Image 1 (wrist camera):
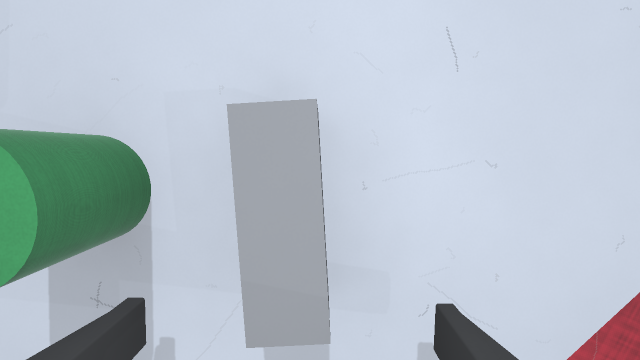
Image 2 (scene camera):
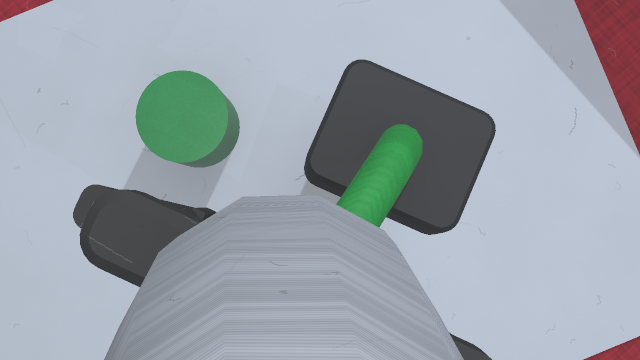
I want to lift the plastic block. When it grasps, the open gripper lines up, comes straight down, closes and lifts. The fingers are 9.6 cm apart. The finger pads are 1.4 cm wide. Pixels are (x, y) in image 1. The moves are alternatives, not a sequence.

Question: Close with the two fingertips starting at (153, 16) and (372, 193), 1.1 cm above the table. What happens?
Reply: It slips out as the fingers close.

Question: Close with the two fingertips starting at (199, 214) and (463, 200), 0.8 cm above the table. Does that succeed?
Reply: Yes.

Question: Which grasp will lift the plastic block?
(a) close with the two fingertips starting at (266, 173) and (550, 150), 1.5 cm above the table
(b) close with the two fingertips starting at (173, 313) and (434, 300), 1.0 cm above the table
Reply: (b)

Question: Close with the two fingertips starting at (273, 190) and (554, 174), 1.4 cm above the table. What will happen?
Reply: A finger hits the plastic block on the way in.

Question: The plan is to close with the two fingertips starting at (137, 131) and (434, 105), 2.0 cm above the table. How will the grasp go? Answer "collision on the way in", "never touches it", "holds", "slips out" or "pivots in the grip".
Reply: collision on the way in
